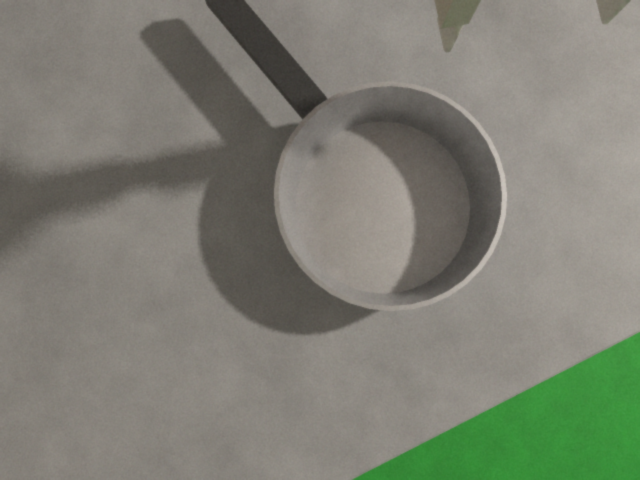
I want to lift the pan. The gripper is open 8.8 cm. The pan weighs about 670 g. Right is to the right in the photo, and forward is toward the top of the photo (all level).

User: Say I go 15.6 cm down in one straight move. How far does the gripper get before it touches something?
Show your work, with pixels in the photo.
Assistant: Path of the gripper's tip: (522, 21) to (458, 112)
Height above the table: 14.7 cm to -0.9 cm
After 9.4 cm, a finger hits the pan at (416, 86).
Answer: About 9.4 cm
